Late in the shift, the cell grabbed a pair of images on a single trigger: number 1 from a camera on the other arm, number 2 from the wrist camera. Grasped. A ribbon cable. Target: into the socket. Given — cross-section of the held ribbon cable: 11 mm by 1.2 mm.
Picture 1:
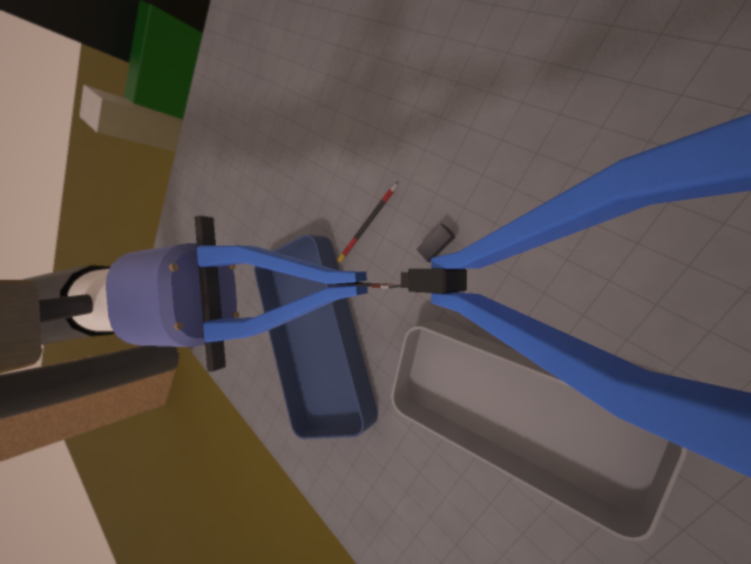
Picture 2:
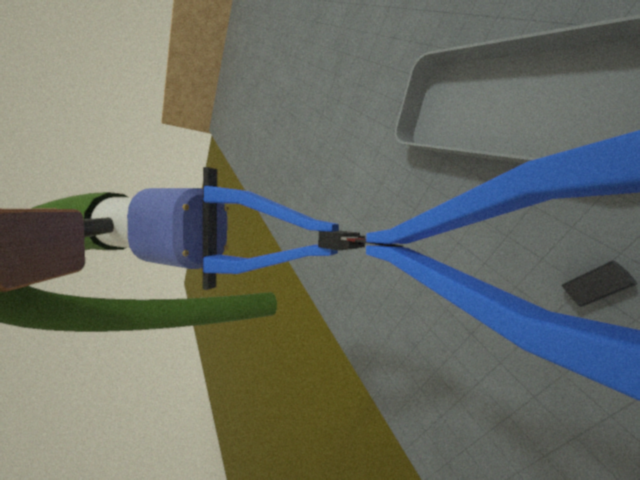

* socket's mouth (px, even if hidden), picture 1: (411, 279)
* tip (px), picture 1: (395, 286)
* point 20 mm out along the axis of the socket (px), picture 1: (379, 278)
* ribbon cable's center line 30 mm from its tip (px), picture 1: (347, 283)
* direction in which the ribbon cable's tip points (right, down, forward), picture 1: [0.76, 0.04, -0.64]
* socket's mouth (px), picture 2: (357, 242)
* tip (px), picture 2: (347, 238)
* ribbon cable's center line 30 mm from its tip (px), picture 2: (393, 245)
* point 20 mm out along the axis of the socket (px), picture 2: (386, 246)
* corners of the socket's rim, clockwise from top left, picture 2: (351, 240), (363, 239), (363, 243), (351, 244)
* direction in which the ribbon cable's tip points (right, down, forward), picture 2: [-0.65, -0.11, 0.76]
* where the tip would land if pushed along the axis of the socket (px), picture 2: (346, 238)
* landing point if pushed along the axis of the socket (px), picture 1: (397, 286)
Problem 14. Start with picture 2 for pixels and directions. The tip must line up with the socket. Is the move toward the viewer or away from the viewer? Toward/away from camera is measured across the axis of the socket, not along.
away
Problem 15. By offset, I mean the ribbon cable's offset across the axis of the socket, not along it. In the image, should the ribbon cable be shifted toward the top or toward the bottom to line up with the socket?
Toward the bottom
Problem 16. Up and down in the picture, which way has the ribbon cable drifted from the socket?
Up
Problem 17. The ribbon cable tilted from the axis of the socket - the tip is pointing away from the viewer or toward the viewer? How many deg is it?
away, 4°
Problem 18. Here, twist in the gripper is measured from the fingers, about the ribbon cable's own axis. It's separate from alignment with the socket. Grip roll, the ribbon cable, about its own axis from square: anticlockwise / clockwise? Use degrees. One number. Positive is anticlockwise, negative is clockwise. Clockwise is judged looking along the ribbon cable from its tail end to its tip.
0
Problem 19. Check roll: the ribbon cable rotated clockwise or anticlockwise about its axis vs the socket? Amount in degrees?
clockwise, 2°
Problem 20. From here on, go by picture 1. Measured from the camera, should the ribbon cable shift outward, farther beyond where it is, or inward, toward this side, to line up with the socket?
Outward
